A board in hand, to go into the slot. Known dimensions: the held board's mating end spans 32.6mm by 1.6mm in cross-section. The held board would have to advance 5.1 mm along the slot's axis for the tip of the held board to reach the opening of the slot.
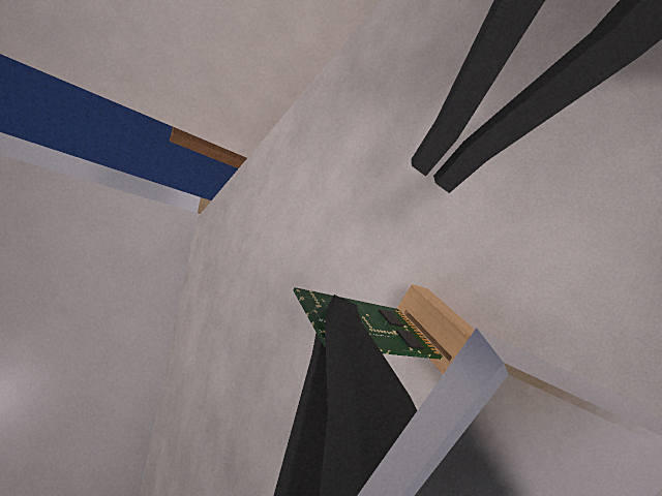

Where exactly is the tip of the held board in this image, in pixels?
(418, 332)
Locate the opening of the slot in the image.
(425, 333)
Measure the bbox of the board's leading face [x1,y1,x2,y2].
[397, 309, 443, 359]
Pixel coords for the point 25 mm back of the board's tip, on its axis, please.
(378, 325)
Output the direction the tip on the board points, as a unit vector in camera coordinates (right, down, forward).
[0.80, 0.25, 0.55]
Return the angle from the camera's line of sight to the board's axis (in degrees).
39.6
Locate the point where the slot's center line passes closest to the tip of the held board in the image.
(418, 332)
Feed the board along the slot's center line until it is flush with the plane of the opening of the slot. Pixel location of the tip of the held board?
(425, 333)
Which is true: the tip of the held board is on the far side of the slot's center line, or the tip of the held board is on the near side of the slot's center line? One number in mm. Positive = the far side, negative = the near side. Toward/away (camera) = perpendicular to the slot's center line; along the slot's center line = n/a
0
